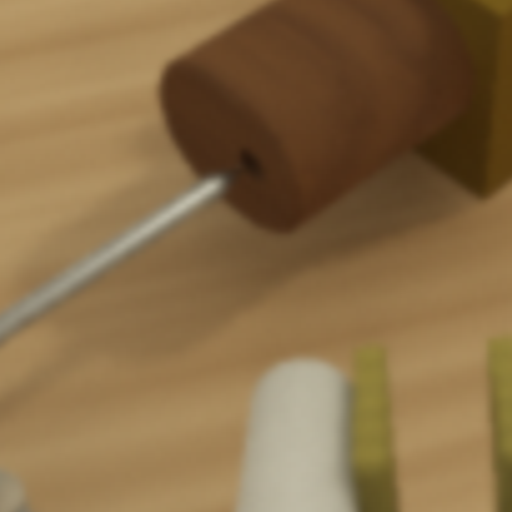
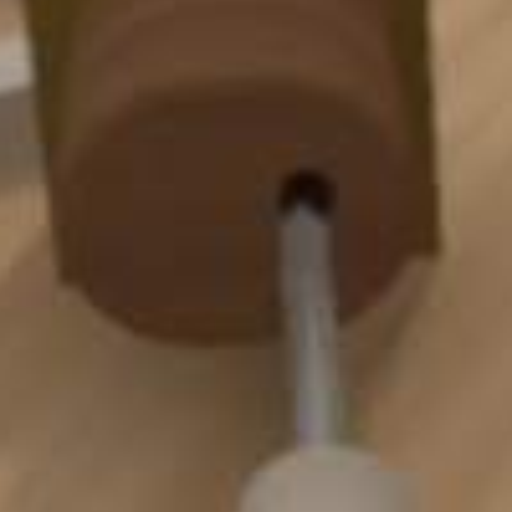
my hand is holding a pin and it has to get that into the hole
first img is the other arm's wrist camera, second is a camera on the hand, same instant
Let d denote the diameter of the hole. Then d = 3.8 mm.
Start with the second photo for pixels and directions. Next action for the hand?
It's lined up and straight, so push it straight in.
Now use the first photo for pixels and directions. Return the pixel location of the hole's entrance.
[251, 165]
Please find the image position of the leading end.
[241, 169]
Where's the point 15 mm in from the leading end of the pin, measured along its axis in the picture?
[129, 243]
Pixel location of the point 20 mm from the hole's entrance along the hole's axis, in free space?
[102, 265]
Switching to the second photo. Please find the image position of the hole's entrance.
[306, 196]
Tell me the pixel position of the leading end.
[301, 205]
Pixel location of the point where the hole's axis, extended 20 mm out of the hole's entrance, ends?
[319, 346]
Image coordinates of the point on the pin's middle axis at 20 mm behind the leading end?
[313, 358]
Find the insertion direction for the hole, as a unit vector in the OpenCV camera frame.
[0.01, -0.46, 0.89]
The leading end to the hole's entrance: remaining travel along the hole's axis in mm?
1.1 mm
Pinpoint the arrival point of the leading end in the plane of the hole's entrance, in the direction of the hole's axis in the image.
[300, 197]
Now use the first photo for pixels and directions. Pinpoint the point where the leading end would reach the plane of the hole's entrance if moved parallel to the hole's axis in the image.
[249, 163]
